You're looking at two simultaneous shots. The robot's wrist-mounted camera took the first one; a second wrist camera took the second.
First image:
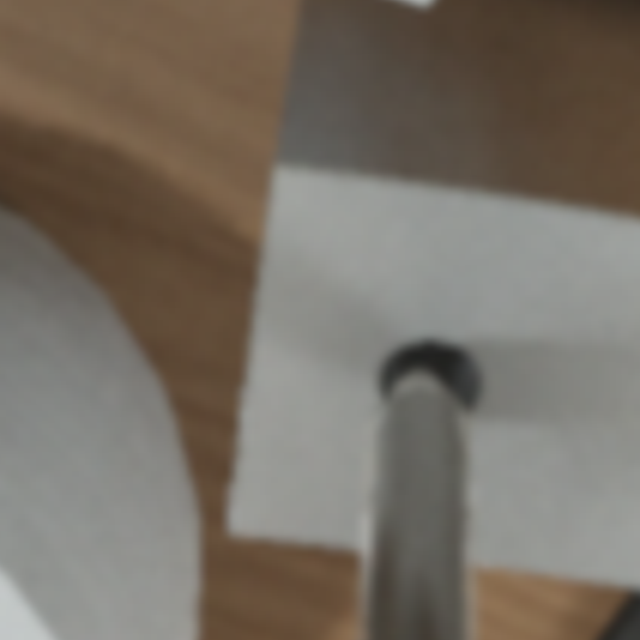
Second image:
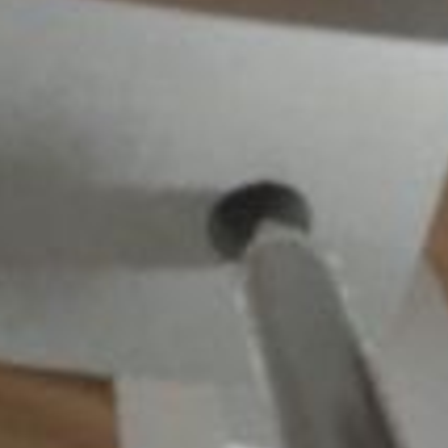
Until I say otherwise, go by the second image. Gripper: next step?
Move the held test tube 1 mm left and 1 mm toward the camera. Then push it straight in.
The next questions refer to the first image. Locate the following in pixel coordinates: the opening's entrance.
(430, 383)
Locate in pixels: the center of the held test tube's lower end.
(419, 380)
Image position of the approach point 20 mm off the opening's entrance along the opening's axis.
(430, 506)
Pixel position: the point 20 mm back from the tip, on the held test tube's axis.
(418, 502)
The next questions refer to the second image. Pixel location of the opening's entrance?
(259, 224)
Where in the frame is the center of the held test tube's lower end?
(270, 229)
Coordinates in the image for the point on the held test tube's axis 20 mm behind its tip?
(310, 353)
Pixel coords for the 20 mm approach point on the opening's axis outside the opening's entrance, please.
(297, 348)
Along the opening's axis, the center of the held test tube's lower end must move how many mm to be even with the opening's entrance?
0 mm
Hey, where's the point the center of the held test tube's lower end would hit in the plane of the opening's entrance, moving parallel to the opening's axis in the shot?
(270, 228)
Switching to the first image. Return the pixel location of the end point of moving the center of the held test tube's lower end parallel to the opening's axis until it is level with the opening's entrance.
(419, 379)
